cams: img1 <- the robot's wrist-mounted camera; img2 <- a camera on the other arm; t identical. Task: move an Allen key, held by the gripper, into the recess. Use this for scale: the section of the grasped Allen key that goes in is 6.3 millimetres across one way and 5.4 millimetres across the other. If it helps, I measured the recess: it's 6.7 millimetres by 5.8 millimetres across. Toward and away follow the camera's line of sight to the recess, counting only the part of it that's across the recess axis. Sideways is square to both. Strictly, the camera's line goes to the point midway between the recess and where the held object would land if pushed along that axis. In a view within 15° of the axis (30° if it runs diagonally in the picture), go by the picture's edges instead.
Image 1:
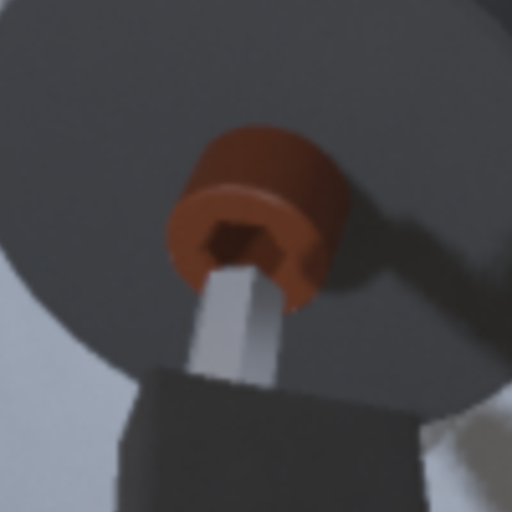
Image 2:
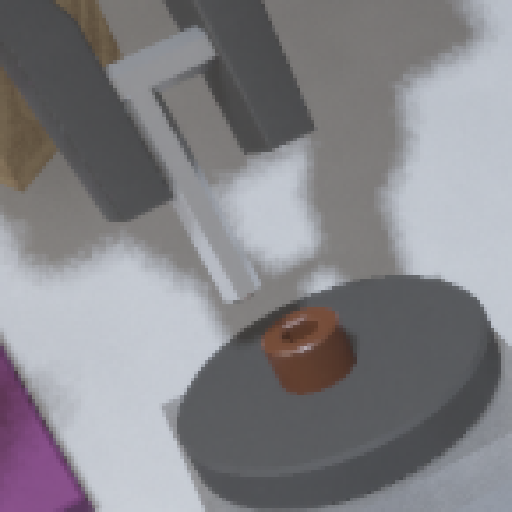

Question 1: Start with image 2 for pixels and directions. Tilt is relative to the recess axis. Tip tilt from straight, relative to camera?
9° toward the camera.

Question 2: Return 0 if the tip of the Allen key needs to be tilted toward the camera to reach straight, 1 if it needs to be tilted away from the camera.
1

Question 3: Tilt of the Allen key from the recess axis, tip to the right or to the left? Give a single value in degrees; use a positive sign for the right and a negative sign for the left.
+2

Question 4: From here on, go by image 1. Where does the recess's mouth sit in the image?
(244, 256)

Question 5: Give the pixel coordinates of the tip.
(242, 293)

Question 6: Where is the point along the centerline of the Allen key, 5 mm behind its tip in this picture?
(234, 343)

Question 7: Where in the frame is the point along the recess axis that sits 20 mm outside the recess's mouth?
(167, 437)

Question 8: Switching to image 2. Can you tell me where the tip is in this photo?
(244, 294)

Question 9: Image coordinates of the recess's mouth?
(299, 328)

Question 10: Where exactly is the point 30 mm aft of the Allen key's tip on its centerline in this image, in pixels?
(149, 118)

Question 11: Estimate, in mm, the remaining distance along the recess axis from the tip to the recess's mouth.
10 mm

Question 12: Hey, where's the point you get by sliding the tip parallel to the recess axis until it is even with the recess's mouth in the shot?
(268, 343)

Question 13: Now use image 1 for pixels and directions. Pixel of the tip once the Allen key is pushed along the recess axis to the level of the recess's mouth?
(275, 212)
